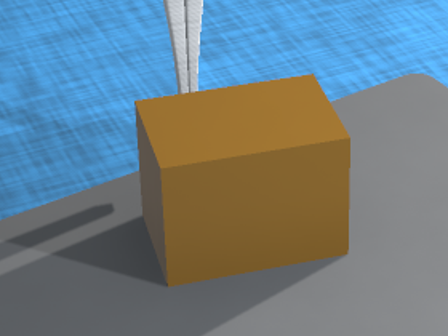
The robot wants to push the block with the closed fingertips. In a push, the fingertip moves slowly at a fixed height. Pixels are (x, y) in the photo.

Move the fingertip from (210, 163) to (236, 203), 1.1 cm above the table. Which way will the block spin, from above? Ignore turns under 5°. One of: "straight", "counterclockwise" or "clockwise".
straight
